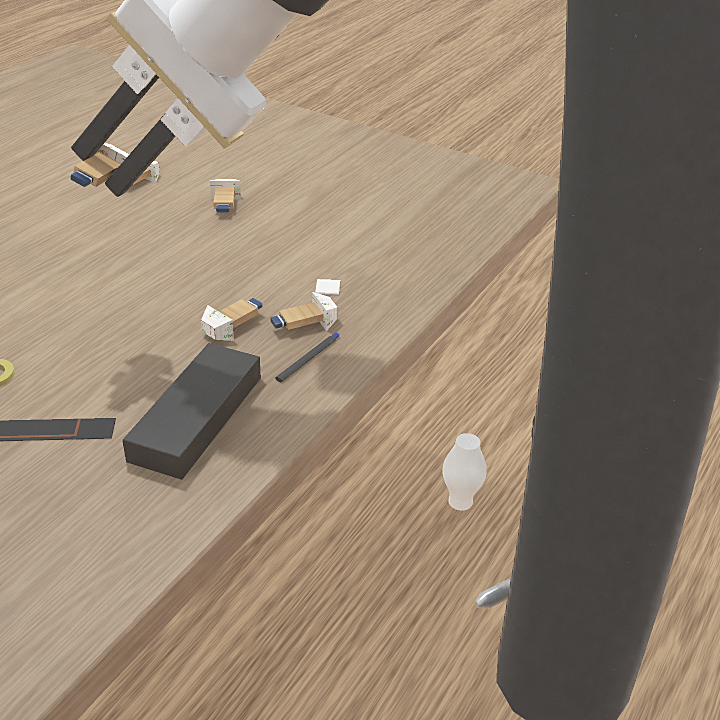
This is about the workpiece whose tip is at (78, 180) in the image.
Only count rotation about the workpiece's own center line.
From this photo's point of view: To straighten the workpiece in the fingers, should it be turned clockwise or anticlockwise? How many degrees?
22° clockwise
